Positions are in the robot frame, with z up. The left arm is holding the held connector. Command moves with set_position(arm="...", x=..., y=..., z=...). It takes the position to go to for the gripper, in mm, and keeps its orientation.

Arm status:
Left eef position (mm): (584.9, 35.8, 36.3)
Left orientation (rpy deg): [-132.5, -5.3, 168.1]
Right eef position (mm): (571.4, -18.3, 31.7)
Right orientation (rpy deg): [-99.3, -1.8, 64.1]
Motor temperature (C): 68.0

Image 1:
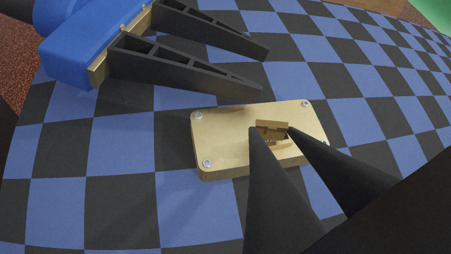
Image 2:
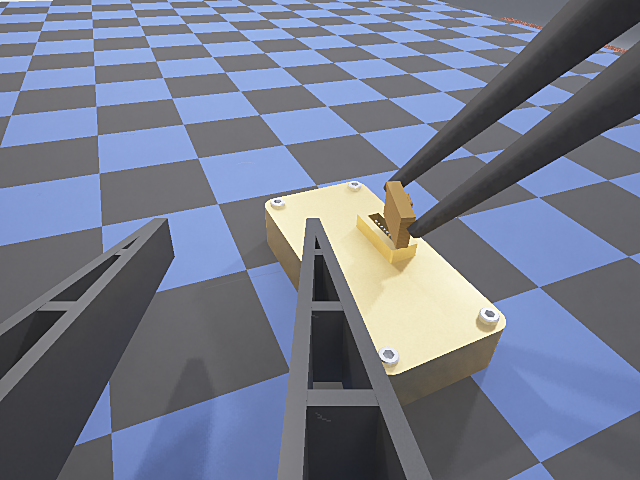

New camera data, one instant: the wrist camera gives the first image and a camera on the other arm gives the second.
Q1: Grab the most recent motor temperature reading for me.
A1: 68.0 C
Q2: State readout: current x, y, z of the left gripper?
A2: (584.9, 35.8, 36.3)
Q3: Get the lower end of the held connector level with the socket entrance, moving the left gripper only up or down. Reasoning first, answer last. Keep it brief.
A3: Now at (584.9, 35.8, 36.3)
Move by (0.0, 0.0, -2.1)
x: 584.9 + 0.0 = 584.9
y: 35.8 + 0.0 = 35.8
z: 36.3 - 2.1 = 34.2
=> set_position(arm="left", x=584.9, y=35.8, z=34.2)
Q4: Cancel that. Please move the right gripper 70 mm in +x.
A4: set_position(arm="right", x=641.4, y=-18.3, z=31.7)
